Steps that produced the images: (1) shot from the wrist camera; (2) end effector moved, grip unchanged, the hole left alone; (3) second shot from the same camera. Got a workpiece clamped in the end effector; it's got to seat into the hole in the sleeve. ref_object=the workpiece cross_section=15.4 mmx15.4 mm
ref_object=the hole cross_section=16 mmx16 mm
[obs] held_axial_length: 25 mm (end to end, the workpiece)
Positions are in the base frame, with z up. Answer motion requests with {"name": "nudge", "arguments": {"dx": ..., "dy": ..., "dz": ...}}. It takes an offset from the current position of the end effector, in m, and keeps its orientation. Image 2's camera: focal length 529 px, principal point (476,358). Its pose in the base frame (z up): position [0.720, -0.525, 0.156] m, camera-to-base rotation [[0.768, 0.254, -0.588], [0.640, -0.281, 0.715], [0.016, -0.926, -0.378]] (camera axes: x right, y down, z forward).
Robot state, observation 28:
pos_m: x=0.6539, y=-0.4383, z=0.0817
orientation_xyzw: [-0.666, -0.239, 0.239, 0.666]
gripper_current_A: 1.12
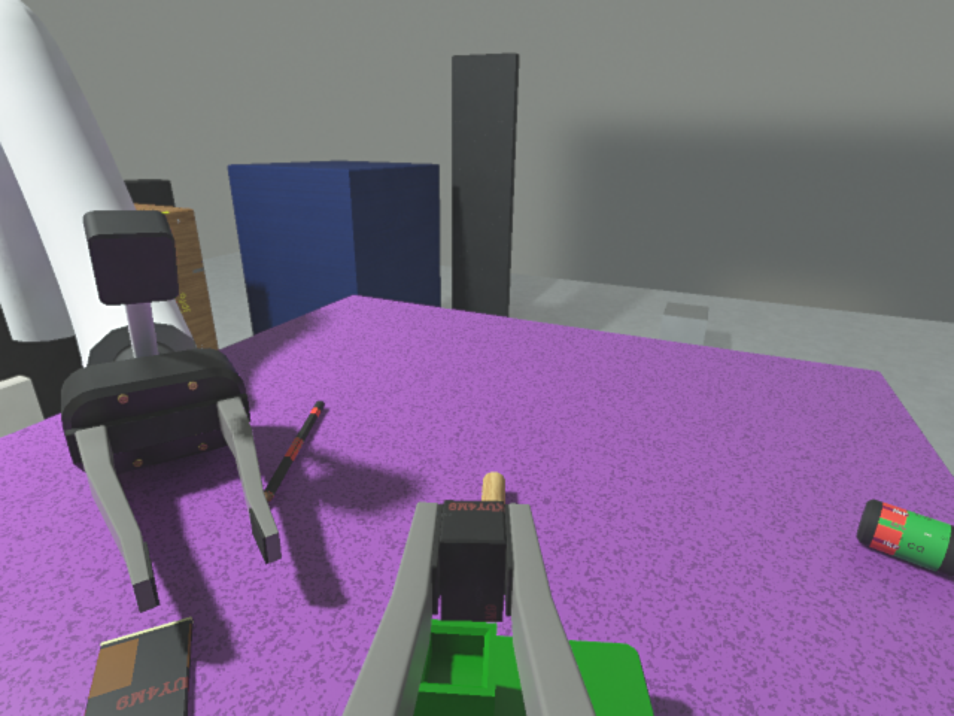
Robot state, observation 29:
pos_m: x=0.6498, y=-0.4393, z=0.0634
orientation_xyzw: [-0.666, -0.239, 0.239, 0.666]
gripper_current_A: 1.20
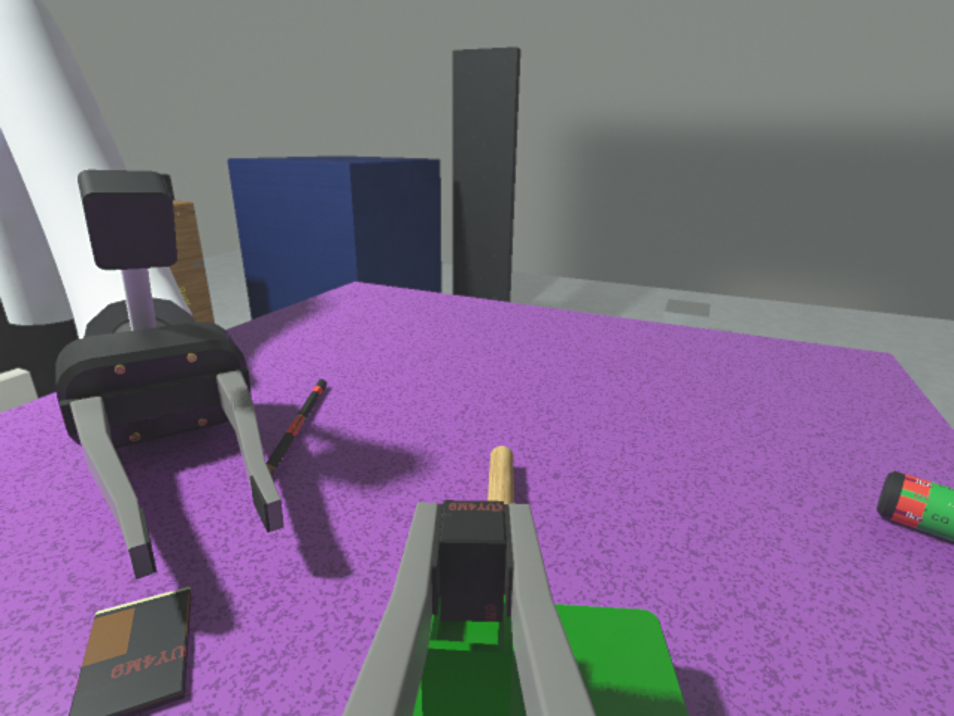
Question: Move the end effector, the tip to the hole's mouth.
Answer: {"name": "nudge", "arguments": {"dx": -0.0022, "dy": 0.0016, "dz": -0.0078}}
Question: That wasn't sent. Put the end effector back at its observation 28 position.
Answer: {"name": "nudge", "arguments": {"dx": 0.0041, "dy": 0.0010, "dz": 0.0183}}
